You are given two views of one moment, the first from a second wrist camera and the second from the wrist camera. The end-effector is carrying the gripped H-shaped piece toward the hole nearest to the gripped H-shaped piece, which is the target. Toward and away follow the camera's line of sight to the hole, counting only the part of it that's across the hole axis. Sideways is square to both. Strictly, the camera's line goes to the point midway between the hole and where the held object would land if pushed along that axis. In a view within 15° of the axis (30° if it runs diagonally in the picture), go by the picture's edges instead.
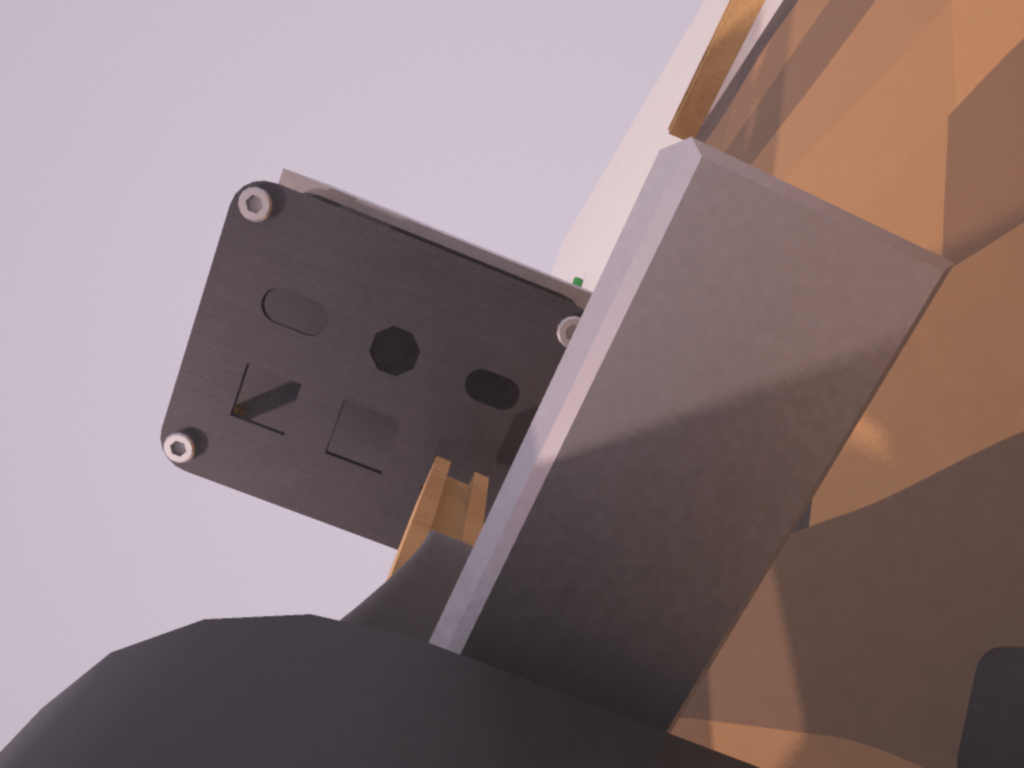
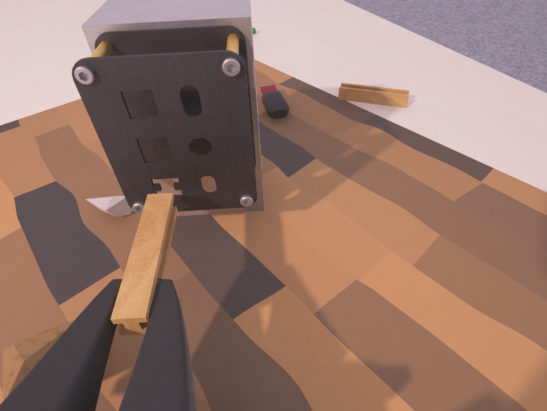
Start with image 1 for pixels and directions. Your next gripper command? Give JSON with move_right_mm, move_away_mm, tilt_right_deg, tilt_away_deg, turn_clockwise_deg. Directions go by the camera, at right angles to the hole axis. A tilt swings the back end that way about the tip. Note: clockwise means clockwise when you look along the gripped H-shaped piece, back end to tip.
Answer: {"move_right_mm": 0.3, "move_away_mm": -0.2, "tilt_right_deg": 0, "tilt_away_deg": 0, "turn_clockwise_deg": -2}
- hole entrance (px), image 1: (458, 473)
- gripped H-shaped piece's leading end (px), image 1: (452, 491)
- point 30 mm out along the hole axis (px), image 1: (443, 529)
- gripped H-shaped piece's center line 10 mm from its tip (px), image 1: (447, 509)
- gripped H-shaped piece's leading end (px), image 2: (162, 202)
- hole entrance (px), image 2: (167, 188)
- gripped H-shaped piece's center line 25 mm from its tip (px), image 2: (153, 243)
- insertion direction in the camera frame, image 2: [-0.06, -0.69, 0.72]
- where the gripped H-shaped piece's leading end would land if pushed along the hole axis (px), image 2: (166, 187)
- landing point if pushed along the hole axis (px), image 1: (456, 473)
